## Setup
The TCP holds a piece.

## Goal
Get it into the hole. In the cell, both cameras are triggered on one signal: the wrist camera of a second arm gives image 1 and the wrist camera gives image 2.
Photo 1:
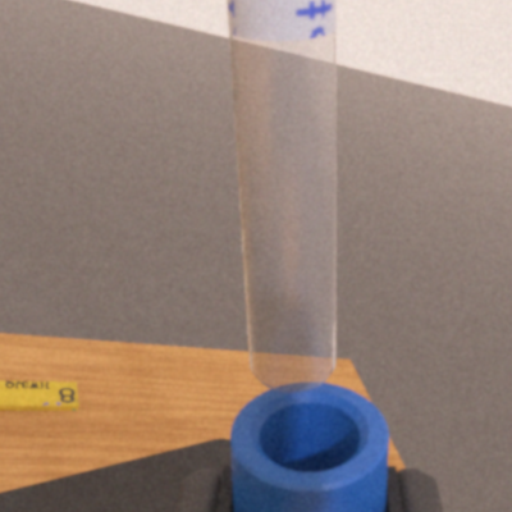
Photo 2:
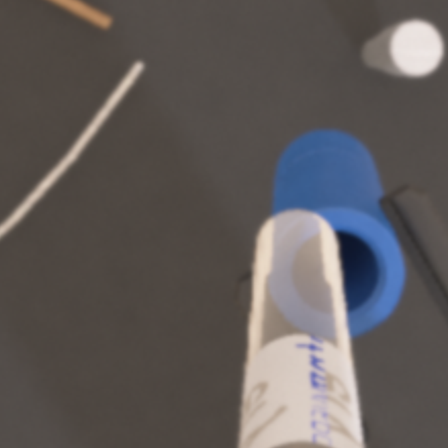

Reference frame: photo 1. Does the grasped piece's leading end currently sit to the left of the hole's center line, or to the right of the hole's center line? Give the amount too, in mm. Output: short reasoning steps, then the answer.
Tip at (293, 366), hole at (309, 428)
Gap along the axis ≈ 4.0 mm
Pushed straight in, it lands at (293, 391)
Its miss has a component of 16.1 px left
Scale that way ≈ 7.62 px/mm
Offset = 16.1 / 7.62 = 2.1 mm
So: Left, 2.1 mm
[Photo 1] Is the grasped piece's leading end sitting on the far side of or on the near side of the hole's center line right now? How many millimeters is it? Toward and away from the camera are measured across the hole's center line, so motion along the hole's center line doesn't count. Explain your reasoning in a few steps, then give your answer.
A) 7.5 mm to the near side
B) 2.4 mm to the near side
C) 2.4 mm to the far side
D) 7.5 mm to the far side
Photo 1: tip at (293, 366), hole at (309, 428)
Photo 2: tip at (296, 246), hole at (335, 274)
Let g be the gap along the axis, d the offset away from photo 1's camera, and s the offset to the right in photo 1
s ≈ -2.1 mm
In photo 1 it looks 7.9 mm out along the axis: 0.76 g + 0.65 d + 0.01 s = 7.9
In photo 2 it looks -4.4 mm out along the axis: 0.3 g - 0.86 d - 0.41 s = -4.4
Solving: g = 4.0 mm, d = 7.5 mm
So: D
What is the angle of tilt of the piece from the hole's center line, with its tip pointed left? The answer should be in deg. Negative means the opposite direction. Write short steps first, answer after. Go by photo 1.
Tip at (293, 366)
30 mm back along its center line: (286, 159)
If it were straight, that would be at (290, 155)
The difference has a component of 4.0 px left
At about 8.56 px/mm, that's 4.0 / 8.56 = 0.5 mm
Its tail end leans asin(0.5 / 30) = 1° that way, so its tip points right
So: -1
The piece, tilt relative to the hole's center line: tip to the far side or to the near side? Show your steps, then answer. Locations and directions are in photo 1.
If it were straight, the piece would be seen about 54° from end-on
It's seen about 51° from end-on
Its tail end leans 54 - 51 = 3° to the near side, so its tip points to the far side
So: Far side
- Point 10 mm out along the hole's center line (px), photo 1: (309, 363)
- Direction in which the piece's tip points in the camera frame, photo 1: [0.01, 0.90, 0.44]
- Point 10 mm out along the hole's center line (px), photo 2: (337, 296)
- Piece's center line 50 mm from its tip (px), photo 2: (300, 407)
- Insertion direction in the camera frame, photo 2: [0.01, -0.12, 0.99]
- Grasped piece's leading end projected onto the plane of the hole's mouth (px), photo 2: (296, 238)
